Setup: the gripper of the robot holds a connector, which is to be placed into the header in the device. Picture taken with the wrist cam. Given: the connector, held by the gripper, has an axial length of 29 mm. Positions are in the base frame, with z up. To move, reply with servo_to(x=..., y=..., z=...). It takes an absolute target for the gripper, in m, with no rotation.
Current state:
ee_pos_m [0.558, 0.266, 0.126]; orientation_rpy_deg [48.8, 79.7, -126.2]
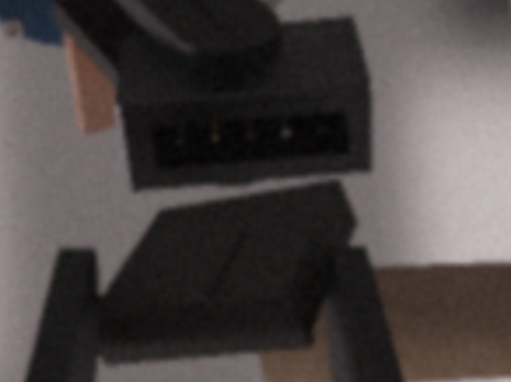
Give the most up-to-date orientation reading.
[48.8, 79.7, -126.2]

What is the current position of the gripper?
[0.558, 0.266, 0.126]
